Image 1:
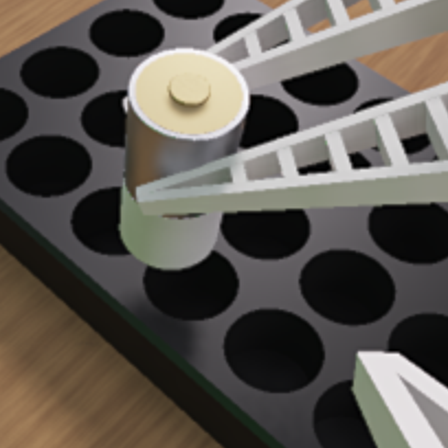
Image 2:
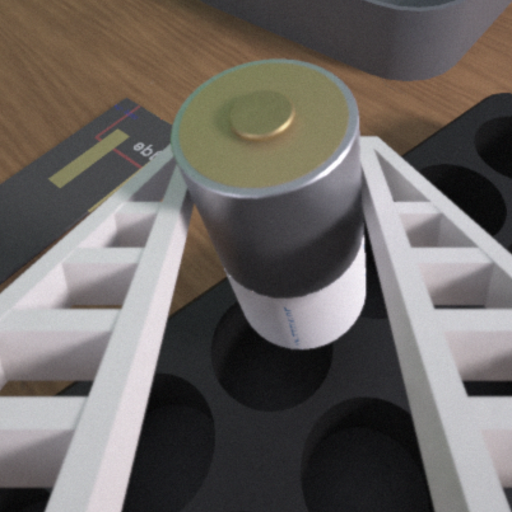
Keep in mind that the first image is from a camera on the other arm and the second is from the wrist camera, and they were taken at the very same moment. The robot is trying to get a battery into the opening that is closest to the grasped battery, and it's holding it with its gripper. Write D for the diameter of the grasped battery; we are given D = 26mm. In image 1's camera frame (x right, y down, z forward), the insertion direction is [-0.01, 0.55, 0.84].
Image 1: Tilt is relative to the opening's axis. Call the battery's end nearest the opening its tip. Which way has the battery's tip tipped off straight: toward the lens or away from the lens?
Away from the lens, by 5.3°.

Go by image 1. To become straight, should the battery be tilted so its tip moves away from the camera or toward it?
It should be tilted so its tip moves toward the camera.

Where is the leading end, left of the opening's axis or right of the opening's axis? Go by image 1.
Left

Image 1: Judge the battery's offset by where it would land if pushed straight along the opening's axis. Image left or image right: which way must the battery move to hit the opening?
Image right

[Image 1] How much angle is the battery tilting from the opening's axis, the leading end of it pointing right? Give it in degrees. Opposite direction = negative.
-3.1

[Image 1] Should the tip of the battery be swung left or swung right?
It should be swung right.

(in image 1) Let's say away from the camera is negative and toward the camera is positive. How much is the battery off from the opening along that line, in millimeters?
-5.7 mm

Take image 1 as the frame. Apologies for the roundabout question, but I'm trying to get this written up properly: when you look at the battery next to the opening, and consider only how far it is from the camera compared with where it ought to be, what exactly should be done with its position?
Move it closer to the camera

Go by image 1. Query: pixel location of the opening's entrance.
(191,281)

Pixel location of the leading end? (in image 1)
(168,229)

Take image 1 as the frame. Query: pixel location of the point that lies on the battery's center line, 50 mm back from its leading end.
(189,92)

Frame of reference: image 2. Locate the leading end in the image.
(302,285)

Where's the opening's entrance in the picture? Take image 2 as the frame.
(271,345)

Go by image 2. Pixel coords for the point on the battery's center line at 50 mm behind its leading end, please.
(262,118)

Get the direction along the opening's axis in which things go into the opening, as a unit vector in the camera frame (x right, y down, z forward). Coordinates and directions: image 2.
[0.04, 0.71, 0.71]

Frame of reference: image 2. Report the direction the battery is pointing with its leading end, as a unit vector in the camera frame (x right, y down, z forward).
[0.14, 0.67, 0.72]

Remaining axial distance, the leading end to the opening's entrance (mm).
14.6 mm

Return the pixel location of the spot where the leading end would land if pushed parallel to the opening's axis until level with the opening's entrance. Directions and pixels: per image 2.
(302,317)

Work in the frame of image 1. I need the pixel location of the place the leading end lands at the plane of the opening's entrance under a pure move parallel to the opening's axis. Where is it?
(166,263)

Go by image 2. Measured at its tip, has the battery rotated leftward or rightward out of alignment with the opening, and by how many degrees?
Rightward, 5.8°
